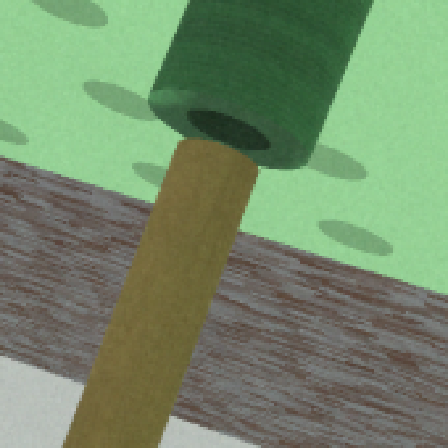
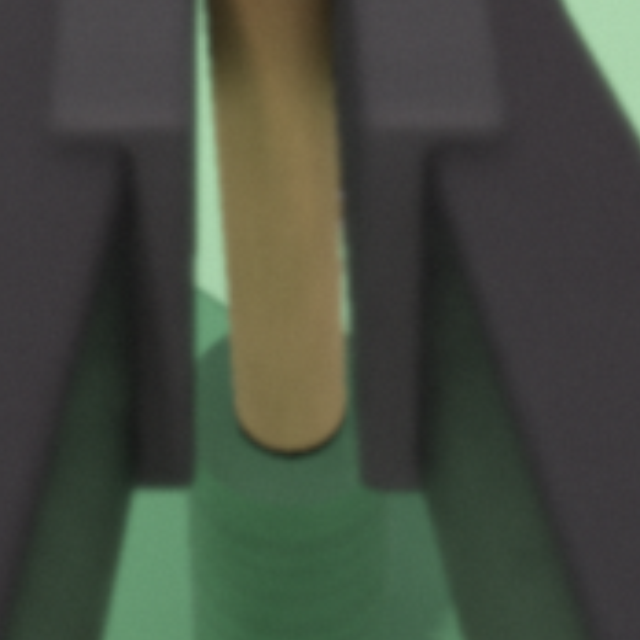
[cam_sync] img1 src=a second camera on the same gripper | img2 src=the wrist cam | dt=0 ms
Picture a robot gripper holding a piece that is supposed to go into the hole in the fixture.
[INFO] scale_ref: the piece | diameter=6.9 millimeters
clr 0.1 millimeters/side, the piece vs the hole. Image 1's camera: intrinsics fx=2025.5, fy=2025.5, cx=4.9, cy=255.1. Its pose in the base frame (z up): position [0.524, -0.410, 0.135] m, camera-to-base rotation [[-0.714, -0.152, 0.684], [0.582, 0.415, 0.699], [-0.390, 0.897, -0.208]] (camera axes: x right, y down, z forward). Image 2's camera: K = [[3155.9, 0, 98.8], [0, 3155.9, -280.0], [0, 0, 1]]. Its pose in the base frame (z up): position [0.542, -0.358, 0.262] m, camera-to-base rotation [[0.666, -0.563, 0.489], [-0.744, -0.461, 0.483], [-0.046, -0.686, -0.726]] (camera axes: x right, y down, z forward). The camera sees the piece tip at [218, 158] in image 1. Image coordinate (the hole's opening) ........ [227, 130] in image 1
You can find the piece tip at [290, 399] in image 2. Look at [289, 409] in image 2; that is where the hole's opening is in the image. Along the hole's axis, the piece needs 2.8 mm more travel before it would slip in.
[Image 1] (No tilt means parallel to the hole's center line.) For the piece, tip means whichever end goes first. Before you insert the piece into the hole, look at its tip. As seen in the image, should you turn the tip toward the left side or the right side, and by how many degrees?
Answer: The right side, 2 degrees
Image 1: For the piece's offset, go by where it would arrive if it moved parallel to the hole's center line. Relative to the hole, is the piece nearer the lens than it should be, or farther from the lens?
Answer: Nearer
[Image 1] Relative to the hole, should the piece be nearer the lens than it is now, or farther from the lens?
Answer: Farther
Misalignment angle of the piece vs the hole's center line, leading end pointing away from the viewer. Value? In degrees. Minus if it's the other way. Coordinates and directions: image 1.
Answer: 2
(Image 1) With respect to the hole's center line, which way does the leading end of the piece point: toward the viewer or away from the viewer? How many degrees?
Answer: 2 degrees away
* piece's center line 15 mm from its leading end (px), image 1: [153, 330]
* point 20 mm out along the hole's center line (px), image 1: [133, 356]
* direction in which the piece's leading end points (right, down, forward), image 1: [0.36, -0.90, 0.25]
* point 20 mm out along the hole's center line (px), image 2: [289, 231]
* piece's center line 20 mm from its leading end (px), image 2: [280, 232]
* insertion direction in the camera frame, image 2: [0.05, 0.69, 0.73]
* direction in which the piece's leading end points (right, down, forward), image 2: [0.07, 0.65, 0.76]
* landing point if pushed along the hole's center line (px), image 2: [290, 423]
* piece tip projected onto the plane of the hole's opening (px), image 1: [231, 127]
